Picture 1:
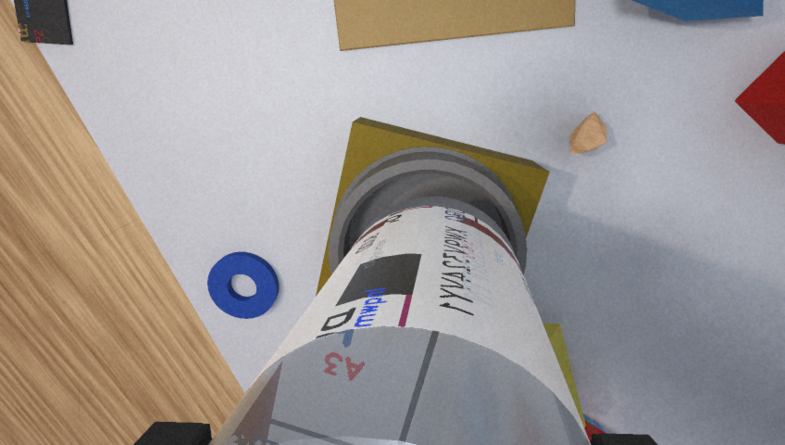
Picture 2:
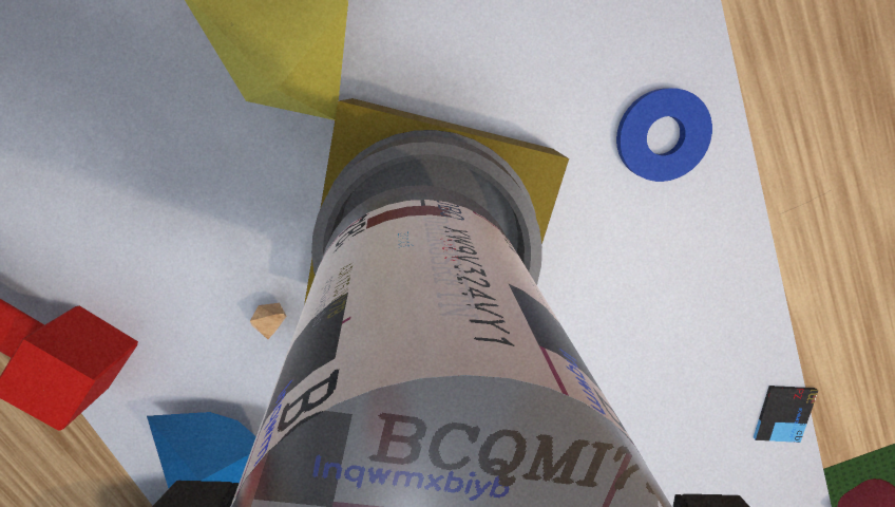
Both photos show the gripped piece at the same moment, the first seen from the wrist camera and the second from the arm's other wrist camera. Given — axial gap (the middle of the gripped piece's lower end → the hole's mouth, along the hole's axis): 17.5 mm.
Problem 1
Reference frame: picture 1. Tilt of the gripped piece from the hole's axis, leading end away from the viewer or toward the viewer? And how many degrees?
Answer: away, 3°

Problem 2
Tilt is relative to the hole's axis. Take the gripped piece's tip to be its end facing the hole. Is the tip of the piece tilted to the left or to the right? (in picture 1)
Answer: The tip is tilted to the right.

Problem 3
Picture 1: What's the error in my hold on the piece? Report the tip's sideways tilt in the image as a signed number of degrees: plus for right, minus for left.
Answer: 5°

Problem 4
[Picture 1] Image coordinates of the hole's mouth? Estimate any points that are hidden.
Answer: (426, 258)

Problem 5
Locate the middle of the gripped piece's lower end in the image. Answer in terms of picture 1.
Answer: (433, 275)

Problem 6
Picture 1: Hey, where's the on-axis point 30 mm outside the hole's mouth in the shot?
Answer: (429, 290)

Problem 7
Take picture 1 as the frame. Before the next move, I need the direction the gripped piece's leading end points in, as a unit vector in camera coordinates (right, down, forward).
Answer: [0.14, -0.25, 0.96]

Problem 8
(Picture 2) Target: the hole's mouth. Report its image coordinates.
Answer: (427, 259)

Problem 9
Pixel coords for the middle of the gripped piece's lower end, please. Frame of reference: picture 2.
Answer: (419, 277)

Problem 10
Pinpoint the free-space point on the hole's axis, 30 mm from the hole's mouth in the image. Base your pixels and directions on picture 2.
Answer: (423, 292)

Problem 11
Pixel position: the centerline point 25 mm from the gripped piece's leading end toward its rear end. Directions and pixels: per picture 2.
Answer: (423, 314)

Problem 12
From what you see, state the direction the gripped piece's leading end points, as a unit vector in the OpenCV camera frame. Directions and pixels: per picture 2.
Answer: [-0.09, -0.36, 0.93]

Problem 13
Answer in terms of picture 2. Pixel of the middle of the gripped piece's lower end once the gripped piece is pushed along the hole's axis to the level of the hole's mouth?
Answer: (421, 259)

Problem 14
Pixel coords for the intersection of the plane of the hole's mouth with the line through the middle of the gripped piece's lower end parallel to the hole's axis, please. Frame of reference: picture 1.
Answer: (431, 258)
